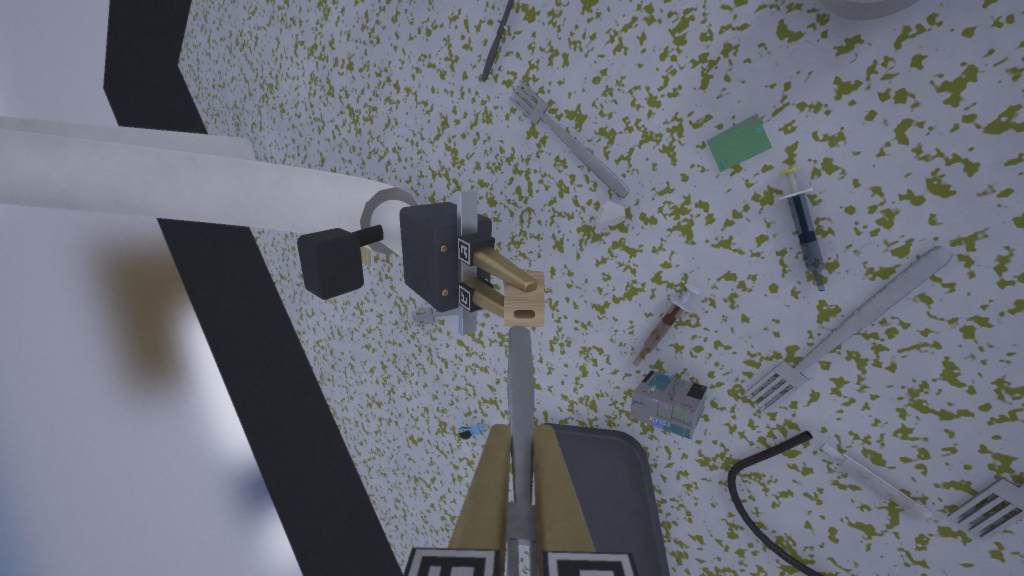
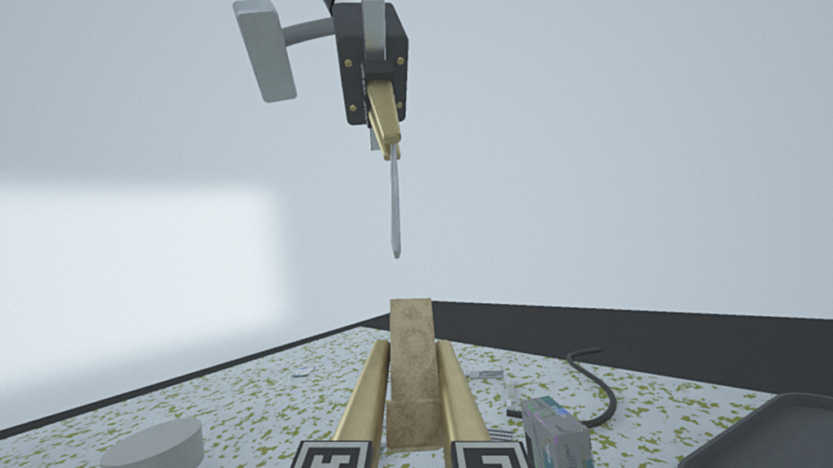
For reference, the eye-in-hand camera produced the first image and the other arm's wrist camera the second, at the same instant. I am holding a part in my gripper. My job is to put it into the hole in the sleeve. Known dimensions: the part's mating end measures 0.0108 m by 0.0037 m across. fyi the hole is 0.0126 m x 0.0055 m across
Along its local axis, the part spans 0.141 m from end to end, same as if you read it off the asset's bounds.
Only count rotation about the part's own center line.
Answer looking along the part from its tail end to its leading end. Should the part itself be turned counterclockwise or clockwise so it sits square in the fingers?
Counterclockwise
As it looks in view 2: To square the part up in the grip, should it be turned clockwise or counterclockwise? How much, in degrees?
Clockwise, 9 deg
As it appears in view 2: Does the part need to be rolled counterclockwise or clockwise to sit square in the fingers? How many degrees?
Clockwise, 9 deg
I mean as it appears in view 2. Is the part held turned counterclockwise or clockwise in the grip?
Counterclockwise
